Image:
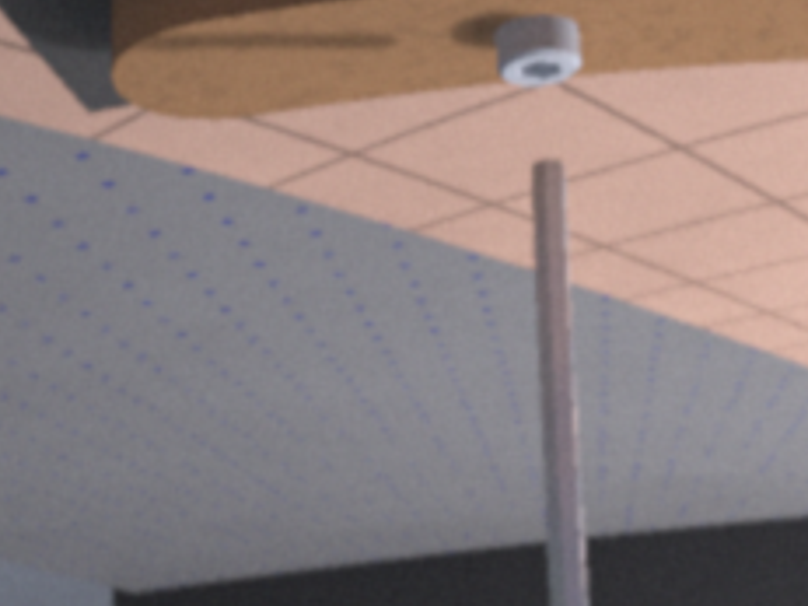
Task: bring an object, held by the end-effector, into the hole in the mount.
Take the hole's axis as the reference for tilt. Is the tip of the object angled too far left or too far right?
Too far right
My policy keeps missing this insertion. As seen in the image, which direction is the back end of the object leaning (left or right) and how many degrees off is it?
Left, 2 degrees
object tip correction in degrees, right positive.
-2
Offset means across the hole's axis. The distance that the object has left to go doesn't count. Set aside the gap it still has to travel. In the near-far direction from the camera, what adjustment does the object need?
Move it nearer the camera.
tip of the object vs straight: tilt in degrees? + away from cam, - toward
+3°
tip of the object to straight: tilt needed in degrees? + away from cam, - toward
-3°
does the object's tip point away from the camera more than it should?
yes
